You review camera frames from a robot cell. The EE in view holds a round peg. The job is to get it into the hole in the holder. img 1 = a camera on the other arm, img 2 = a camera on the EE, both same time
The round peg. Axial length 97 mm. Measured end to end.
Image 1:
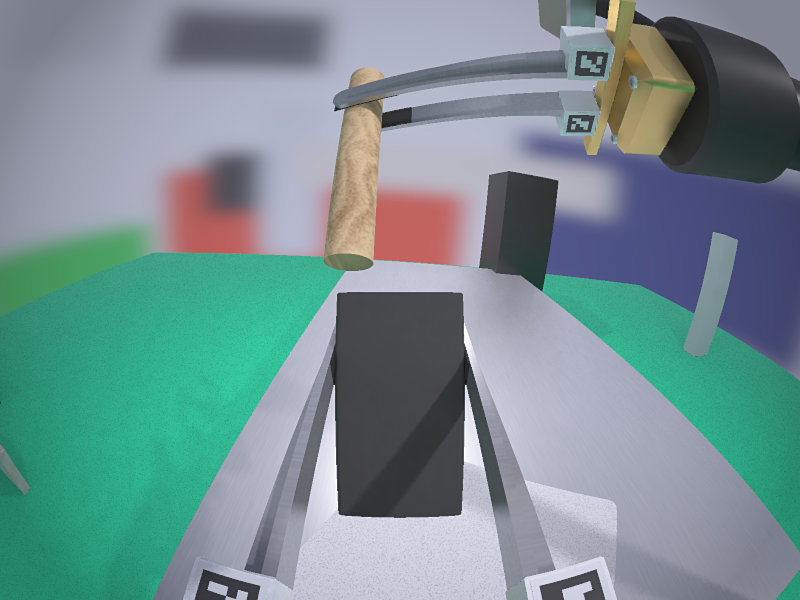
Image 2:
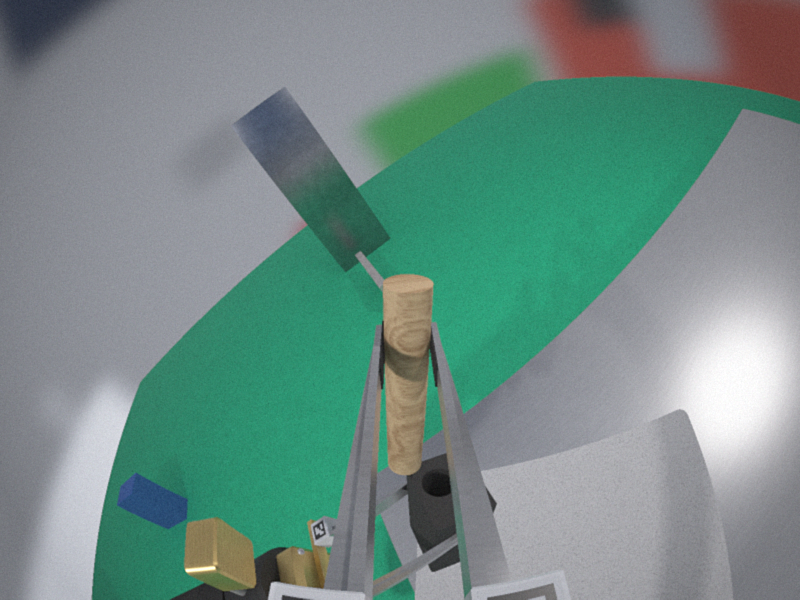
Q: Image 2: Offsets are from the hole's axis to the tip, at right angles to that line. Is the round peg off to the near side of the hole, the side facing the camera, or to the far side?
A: far

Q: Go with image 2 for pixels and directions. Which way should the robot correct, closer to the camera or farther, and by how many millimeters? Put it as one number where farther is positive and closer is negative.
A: -7 mm

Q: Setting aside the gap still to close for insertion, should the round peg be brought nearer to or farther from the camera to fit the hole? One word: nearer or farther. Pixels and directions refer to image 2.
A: nearer

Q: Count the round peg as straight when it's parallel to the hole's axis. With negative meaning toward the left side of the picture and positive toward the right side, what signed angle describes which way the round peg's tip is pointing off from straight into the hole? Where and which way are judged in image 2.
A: -3°

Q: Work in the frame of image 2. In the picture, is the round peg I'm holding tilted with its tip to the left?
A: Yes

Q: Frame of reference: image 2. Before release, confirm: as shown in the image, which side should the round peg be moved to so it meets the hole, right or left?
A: Right

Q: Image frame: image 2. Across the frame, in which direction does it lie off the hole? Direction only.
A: left

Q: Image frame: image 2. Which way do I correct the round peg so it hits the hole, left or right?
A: right
